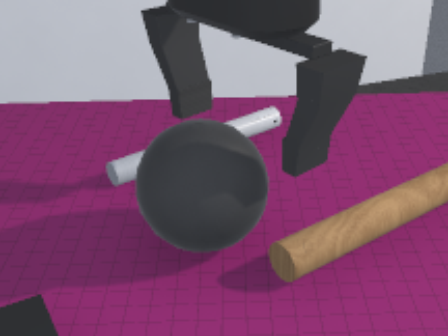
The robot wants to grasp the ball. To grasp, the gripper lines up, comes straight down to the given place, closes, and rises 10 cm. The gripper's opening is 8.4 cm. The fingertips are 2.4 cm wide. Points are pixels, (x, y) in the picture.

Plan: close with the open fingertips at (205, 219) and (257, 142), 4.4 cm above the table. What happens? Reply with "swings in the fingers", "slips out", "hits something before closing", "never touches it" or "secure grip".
secure grip
